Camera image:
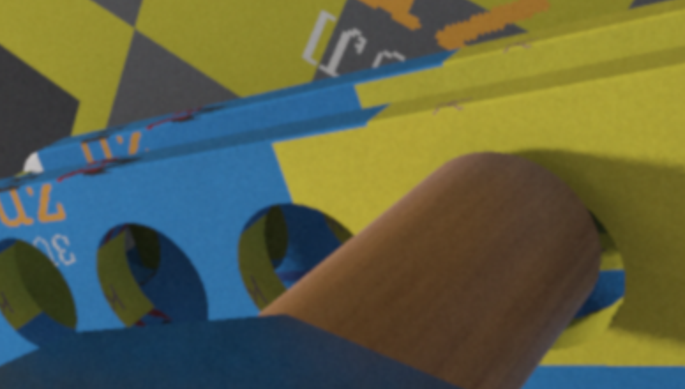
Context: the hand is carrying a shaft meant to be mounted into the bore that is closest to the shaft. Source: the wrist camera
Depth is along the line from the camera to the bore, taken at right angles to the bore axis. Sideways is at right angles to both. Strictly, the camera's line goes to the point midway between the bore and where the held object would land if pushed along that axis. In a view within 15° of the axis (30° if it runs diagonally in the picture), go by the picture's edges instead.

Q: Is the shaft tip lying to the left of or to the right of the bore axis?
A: left

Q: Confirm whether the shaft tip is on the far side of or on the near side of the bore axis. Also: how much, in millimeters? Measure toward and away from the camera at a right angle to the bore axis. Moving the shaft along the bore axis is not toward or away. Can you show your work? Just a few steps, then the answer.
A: Tip at (502, 238), bore at (519, 264)
Gap along the axis ≈ 3.0 mm
Pushed straight in, it lands at (511, 227)
Its miss has a component of 26.0 px to the near side
Scale that way ≈ 7.49 px/mm
Offset = 26.0 / 7.49 = 3.5 mm
=> 3.5 mm to the near side

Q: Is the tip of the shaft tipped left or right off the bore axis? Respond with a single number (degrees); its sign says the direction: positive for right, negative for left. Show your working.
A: Tip at (502, 238)
20 mm back along its center line: (422, 322)
If it were straight, that would be at (432, 328)
The difference has a component of 11.7 px left
At about 11.19 px/mm, that's 11.7 / 11.19 = 1.0 mm
Its tail end leans asin(1.0 / 20) = 3° that way, so its tip points right
=> 3
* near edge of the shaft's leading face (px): (550, 171)
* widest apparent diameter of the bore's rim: 209 px
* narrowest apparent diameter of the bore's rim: 160 px
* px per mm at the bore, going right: 9.6
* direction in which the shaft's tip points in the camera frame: [0.66, -0.30, 0.69]
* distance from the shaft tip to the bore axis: 4.6 mm
